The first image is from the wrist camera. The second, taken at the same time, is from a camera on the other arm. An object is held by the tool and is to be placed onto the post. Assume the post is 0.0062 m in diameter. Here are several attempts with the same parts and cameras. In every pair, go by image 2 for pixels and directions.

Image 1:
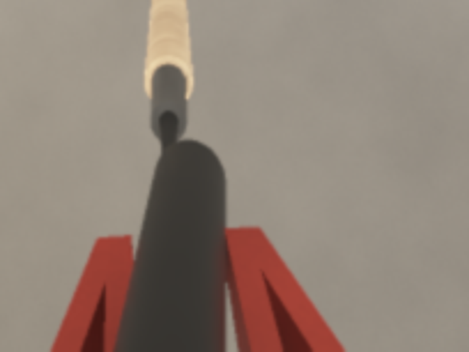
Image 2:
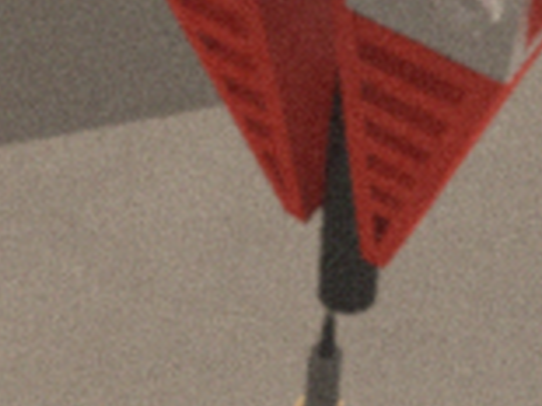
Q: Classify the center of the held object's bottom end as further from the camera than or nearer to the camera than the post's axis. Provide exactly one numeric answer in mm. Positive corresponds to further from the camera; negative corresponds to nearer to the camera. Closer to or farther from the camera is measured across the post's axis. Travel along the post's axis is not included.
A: -1.6

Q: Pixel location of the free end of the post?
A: (330, 313)

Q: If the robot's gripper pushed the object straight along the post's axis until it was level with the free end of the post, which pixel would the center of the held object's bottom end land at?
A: (343, 322)

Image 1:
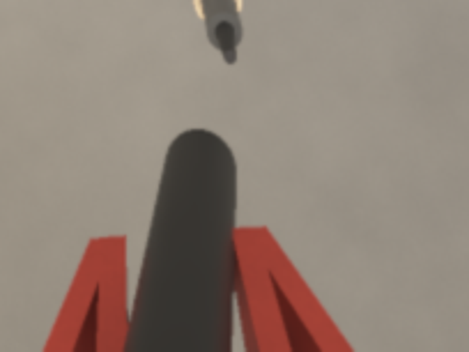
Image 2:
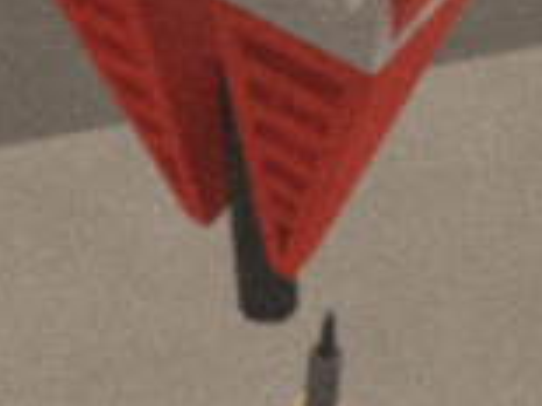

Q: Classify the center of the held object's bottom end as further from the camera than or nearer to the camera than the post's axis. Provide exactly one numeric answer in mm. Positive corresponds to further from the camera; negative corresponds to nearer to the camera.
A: -6.0

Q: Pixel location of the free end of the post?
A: (330, 313)

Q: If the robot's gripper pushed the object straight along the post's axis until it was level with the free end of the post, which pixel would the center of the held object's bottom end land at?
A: (267, 336)

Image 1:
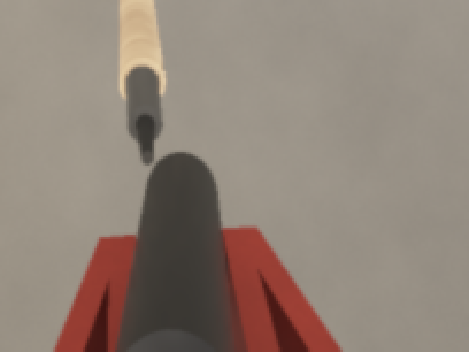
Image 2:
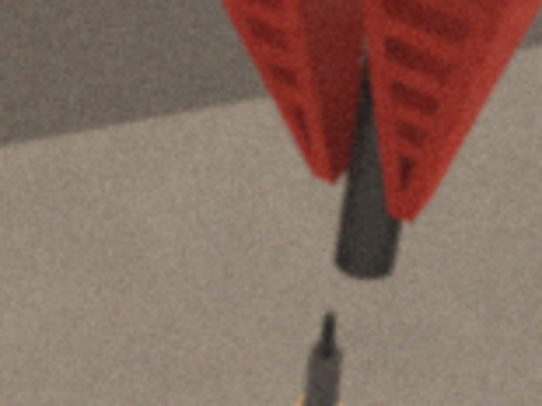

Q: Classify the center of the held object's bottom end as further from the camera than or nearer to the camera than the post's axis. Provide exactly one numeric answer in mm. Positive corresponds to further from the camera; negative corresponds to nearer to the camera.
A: -0.6

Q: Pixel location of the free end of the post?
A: (330, 313)

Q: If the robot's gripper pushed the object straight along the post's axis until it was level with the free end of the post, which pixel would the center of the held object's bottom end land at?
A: (356, 319)

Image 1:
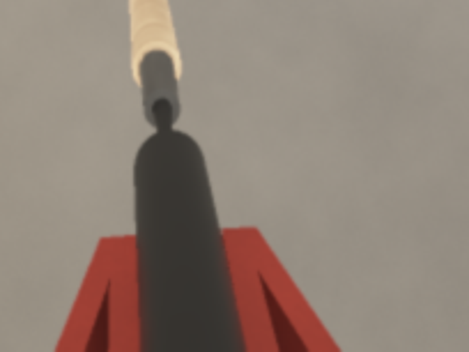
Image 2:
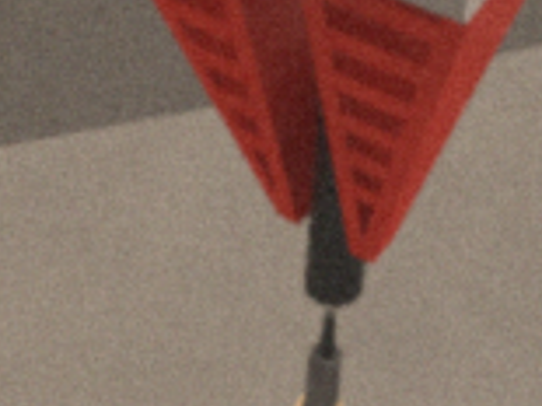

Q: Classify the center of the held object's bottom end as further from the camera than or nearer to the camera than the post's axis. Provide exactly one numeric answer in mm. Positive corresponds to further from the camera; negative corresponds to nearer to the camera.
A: 0.0

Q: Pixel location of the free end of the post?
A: (330, 313)

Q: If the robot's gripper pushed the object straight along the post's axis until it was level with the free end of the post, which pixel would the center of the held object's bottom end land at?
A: (330, 313)

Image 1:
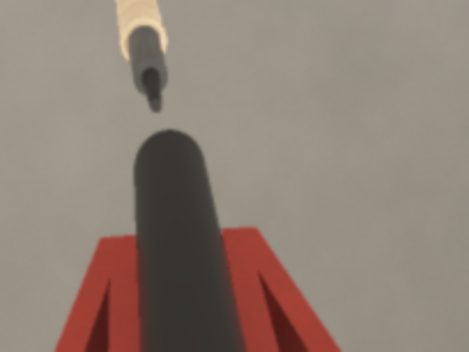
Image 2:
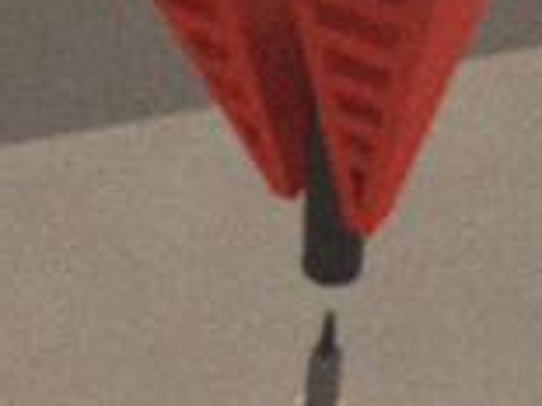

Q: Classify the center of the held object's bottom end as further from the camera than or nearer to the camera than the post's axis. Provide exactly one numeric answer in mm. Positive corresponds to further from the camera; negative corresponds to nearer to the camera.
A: -2.0

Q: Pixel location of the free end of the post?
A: (330, 313)

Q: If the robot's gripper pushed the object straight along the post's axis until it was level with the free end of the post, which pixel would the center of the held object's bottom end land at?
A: (326, 322)

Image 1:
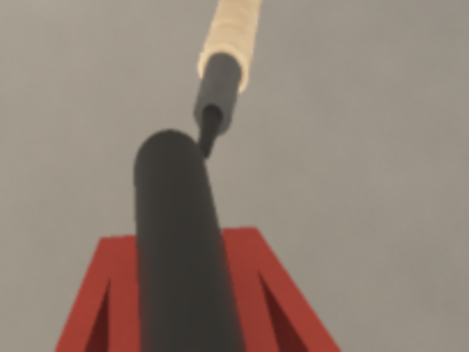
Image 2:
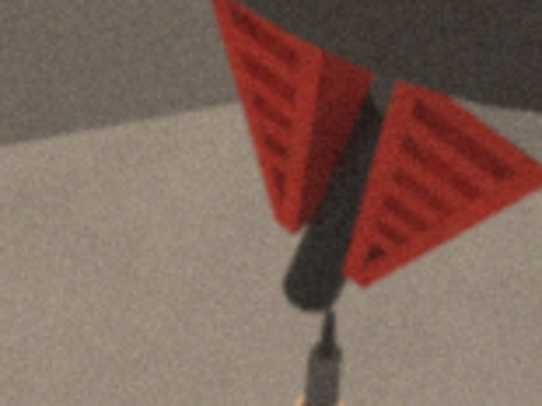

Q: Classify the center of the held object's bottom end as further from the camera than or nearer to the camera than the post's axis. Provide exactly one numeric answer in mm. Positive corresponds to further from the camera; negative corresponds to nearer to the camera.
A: 1.6

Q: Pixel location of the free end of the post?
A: (330, 313)

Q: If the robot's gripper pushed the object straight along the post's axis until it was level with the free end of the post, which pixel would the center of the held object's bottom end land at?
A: (308, 304)
